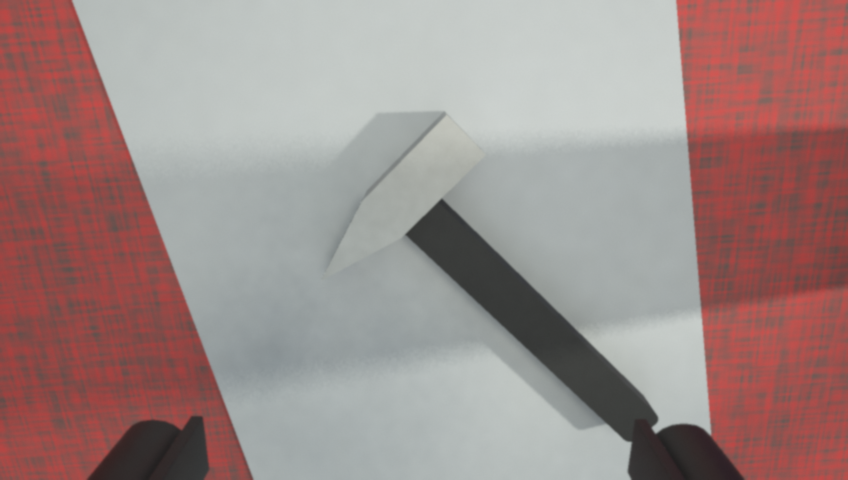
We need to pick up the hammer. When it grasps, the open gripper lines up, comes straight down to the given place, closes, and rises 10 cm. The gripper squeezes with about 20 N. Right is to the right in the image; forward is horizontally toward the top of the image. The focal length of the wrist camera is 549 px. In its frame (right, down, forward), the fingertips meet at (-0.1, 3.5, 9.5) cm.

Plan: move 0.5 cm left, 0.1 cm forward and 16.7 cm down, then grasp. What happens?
It's held firmly, and lifts cleanly.

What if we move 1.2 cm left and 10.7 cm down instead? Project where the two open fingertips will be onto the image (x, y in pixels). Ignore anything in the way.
(285, 249) and (489, 251)

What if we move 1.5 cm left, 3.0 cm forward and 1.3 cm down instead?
(131, 250) and (537, 254)

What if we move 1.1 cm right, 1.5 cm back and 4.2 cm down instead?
(319, 386) and (606, 388)
